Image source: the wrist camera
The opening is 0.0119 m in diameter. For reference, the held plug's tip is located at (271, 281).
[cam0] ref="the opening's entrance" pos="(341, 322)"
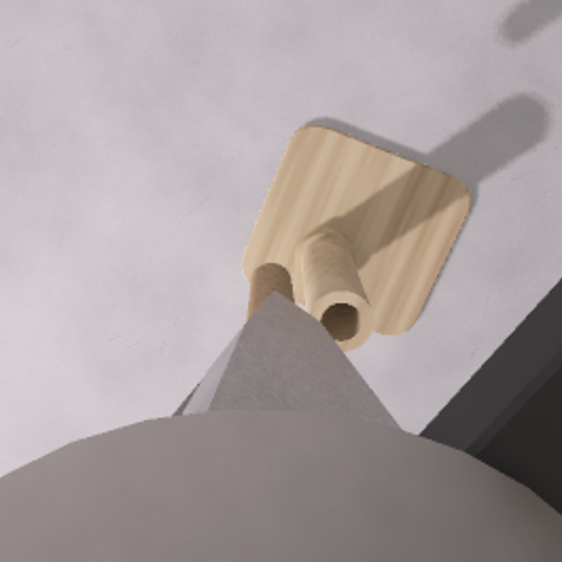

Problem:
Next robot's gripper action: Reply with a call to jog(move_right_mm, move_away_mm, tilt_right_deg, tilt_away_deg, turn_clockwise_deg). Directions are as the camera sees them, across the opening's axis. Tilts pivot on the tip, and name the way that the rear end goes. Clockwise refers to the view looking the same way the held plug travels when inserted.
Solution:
jog(17.4, 20.2, -1, -1, 0)
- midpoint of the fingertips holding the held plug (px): (263, 344)
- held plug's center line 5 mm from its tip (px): (271, 290)
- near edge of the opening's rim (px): (338, 302)
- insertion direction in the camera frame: [0.01, -0.19, 0.98]
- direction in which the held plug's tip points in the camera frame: [0.00, -0.20, 0.98]
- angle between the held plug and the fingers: 0.0°
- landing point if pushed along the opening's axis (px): (271, 263)
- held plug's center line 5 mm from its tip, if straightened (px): (271, 290)
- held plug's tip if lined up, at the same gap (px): (346, 344)
